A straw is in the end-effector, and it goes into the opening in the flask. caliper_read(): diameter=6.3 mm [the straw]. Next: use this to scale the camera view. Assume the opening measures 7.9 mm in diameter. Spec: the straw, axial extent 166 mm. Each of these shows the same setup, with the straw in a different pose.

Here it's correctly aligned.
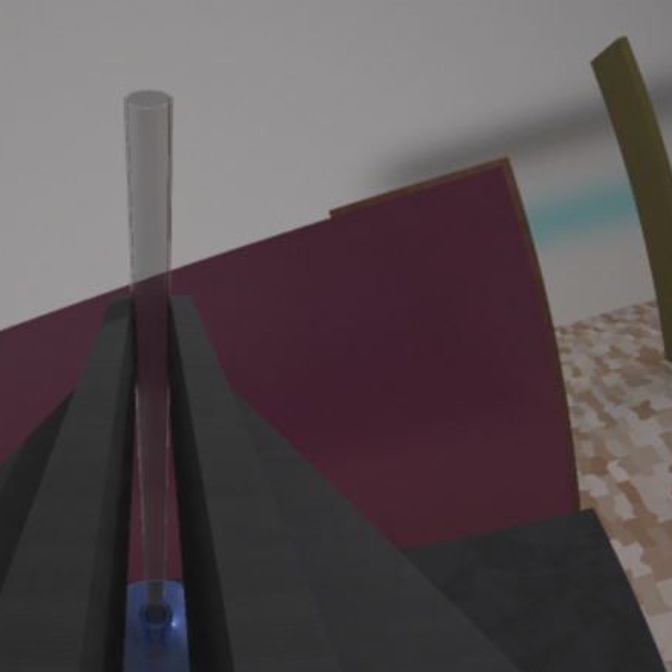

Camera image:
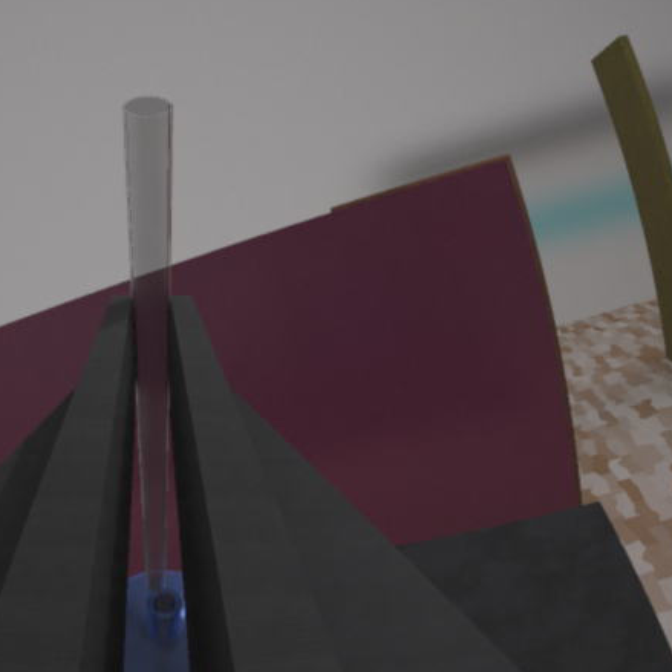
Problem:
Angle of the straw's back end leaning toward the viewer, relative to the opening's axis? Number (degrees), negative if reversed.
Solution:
2
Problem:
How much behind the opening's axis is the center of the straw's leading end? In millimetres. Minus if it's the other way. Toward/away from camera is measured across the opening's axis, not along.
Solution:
3.0
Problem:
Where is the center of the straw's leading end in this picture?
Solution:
[155, 584]
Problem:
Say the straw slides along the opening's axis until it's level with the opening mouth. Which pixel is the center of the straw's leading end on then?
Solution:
[156, 595]
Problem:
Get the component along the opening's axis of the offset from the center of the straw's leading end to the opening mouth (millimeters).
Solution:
10.8 mm

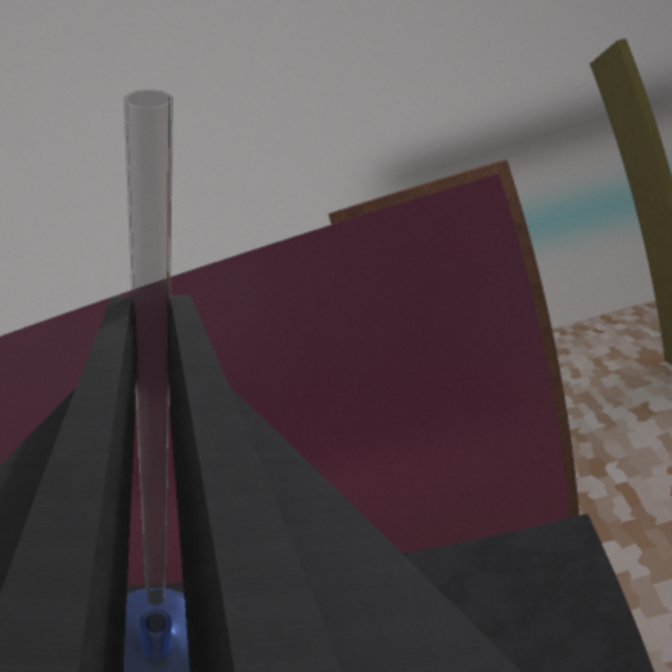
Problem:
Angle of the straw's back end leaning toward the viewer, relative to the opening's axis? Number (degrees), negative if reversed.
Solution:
0
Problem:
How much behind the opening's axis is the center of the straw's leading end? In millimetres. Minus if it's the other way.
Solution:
0.0
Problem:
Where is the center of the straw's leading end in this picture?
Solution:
[155, 596]
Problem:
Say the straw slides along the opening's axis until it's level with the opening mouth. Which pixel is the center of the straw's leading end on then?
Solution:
[155, 622]
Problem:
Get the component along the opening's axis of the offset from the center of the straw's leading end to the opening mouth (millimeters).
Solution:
28.4 mm

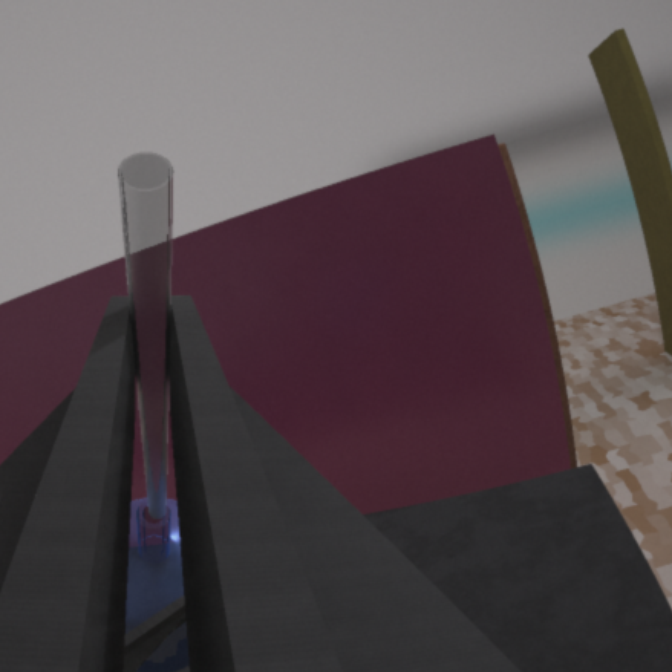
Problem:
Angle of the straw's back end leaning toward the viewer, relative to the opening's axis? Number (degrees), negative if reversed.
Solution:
16
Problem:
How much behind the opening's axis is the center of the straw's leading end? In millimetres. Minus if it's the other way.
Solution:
0.4
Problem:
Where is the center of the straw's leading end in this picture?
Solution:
[157, 510]
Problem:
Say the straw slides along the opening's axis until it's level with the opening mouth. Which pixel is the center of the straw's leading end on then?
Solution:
[157, 512]
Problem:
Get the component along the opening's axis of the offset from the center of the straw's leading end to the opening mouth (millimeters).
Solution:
1.6 mm

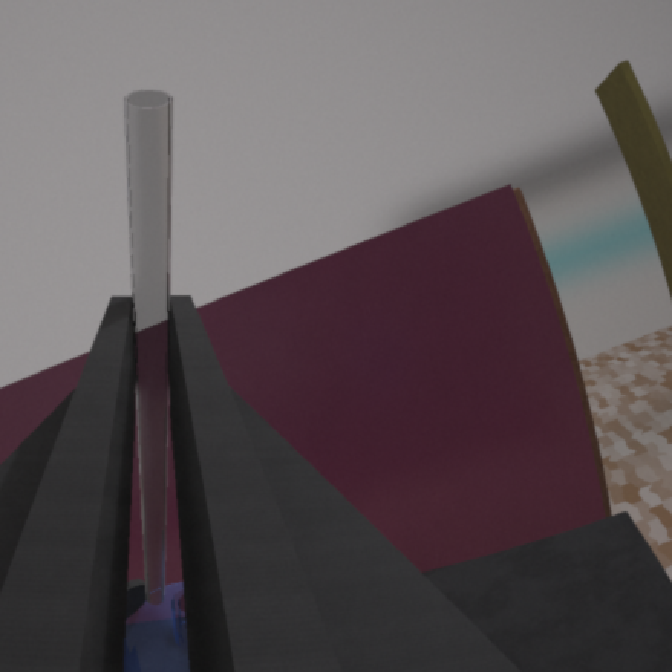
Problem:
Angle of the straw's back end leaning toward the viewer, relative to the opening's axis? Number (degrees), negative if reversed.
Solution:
6
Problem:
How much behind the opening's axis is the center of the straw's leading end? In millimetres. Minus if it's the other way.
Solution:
-2.5
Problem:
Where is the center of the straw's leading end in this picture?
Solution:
[155, 596]
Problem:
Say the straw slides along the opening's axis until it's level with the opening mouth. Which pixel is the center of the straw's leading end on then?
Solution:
[157, 611]
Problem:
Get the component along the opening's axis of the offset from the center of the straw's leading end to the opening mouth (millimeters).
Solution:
12.3 mm

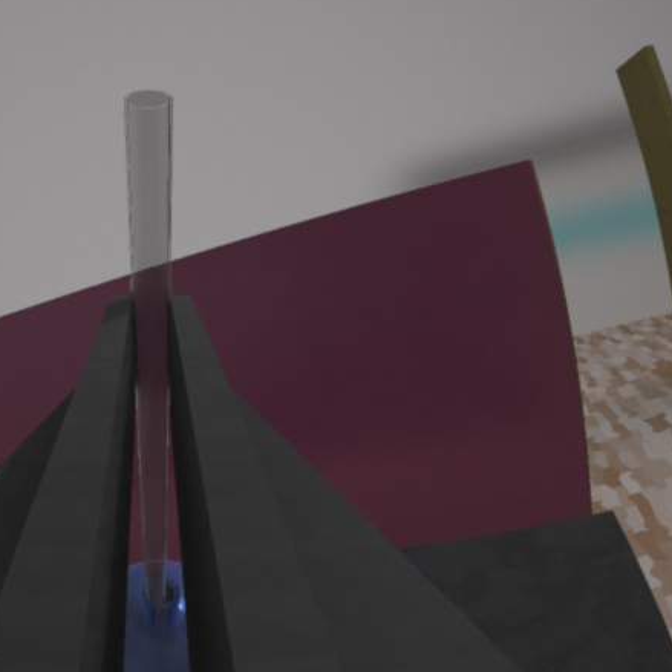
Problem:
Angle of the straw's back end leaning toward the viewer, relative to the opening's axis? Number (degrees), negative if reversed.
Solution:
0
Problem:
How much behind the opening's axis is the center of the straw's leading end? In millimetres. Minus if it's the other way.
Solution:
-1.4
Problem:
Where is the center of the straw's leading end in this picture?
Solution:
[155, 596]
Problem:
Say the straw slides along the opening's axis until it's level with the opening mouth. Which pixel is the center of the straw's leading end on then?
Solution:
[155, 596]
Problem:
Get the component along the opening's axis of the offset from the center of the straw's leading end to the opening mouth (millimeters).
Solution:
0.2 mm

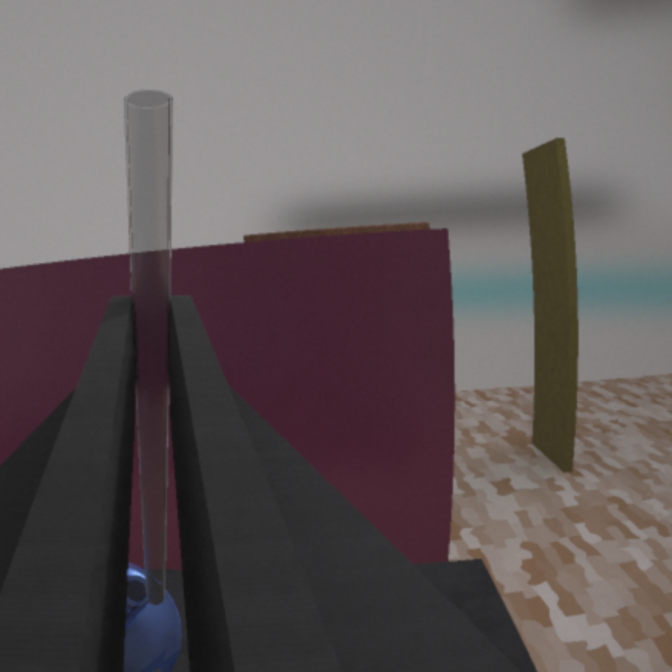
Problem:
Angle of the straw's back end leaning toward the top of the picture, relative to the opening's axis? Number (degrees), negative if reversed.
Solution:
0
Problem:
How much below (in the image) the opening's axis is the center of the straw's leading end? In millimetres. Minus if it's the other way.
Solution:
3.9
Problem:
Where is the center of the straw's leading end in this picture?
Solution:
[155, 596]
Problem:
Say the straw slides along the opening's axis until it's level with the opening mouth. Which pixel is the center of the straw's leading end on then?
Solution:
[150, 602]
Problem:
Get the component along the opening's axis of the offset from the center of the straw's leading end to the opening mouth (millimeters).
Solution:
6.3 mm

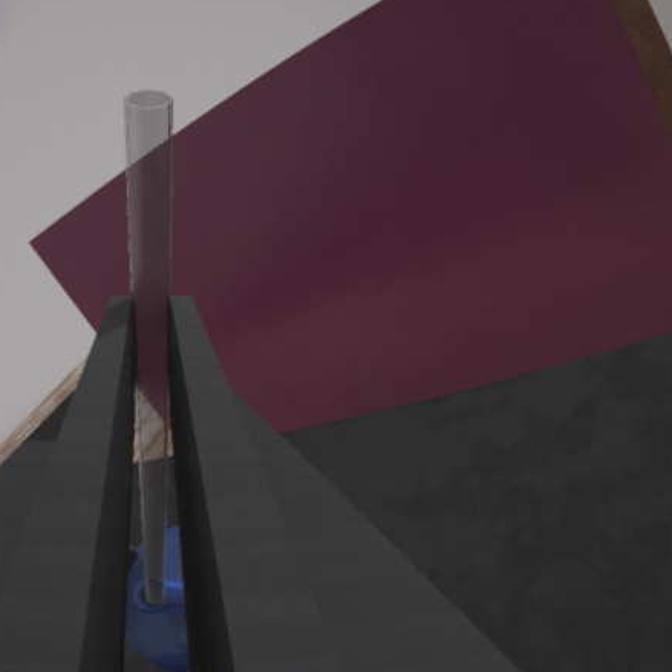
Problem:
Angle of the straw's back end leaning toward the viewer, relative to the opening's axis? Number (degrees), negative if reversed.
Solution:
18
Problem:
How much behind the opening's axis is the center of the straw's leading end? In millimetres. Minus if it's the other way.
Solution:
-3.2
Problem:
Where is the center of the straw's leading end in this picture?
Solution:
[155, 596]
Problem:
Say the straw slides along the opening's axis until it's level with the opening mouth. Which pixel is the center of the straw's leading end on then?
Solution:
[158, 596]
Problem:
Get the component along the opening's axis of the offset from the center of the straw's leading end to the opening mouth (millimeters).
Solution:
2.5 mm
